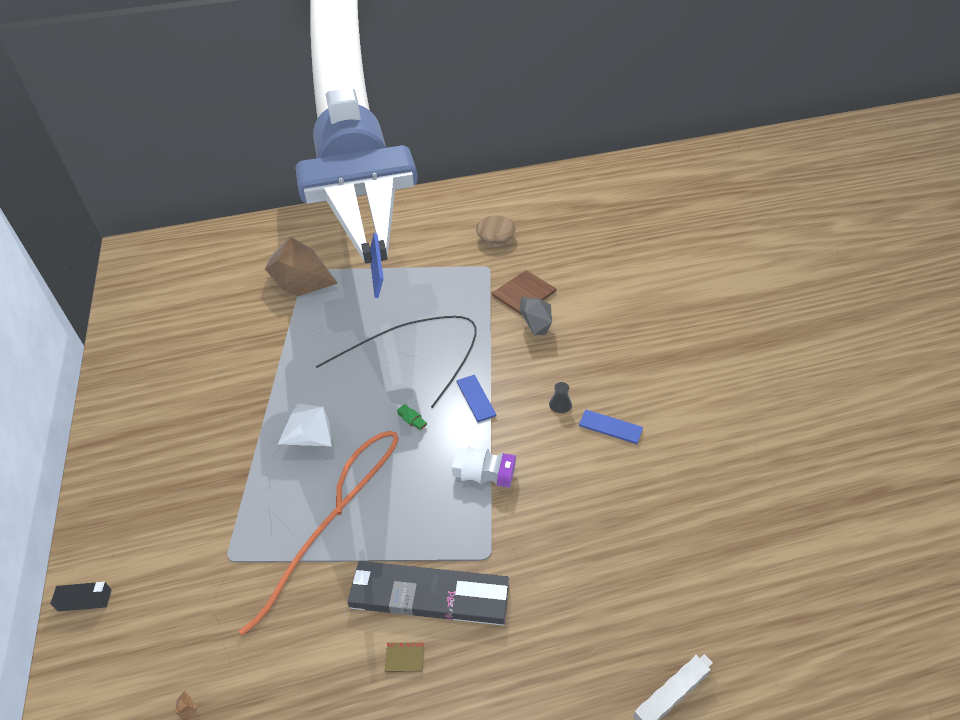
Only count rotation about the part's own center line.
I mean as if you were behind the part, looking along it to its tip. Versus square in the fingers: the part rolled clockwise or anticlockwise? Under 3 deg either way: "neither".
Anticlockwise
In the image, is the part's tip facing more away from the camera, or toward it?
Toward
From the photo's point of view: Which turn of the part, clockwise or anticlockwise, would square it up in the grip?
Anticlockwise
